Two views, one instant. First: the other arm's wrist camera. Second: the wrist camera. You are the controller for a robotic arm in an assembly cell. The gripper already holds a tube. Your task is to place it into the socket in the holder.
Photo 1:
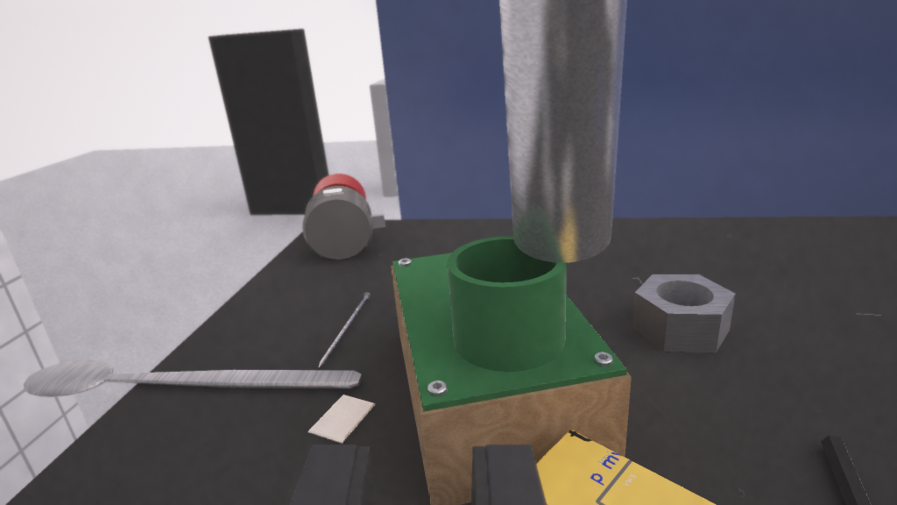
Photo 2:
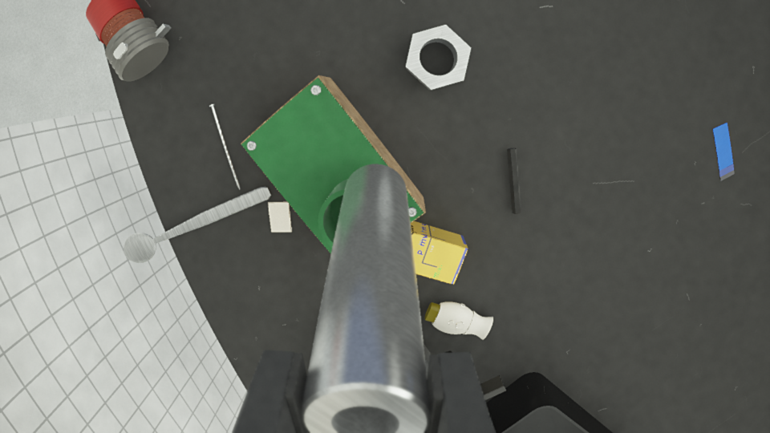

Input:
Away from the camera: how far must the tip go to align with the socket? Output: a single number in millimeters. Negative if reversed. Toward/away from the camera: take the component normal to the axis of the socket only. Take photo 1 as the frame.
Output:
-13

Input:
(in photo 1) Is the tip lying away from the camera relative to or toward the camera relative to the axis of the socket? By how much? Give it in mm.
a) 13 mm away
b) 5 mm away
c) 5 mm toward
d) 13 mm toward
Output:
a

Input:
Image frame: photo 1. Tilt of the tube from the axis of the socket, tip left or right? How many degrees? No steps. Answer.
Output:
1 deg right

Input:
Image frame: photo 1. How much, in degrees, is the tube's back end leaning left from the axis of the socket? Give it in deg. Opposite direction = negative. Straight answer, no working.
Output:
+1

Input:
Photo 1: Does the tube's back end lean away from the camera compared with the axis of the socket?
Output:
No

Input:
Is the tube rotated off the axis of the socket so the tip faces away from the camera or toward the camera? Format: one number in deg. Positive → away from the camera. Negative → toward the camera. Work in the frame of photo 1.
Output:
+11

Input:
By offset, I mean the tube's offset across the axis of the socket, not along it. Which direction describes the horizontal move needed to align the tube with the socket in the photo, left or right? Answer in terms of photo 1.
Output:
Left

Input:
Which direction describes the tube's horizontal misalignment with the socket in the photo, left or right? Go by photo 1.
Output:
Right
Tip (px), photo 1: [561, 234]
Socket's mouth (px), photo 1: [506, 259]
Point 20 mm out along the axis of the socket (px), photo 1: [504, 201]
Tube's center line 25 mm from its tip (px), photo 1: [561, 168]
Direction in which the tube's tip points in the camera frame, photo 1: [0.12, 0.81, 0.57]
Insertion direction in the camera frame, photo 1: [0.07, 0.91, 0.41]
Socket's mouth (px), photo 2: [352, 222]
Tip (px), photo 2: [375, 192]
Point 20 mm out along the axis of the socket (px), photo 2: [347, 235]
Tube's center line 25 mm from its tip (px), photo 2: [374, 214]
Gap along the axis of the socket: 3 mm
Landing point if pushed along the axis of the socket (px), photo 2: [376, 191]
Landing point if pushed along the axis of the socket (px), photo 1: [561, 243]

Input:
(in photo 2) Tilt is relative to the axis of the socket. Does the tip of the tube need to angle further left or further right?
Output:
Further right

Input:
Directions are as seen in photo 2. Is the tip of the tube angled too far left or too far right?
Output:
Too far left

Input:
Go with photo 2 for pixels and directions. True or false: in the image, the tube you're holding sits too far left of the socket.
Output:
False

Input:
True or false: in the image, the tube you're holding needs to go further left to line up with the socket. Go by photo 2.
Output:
True
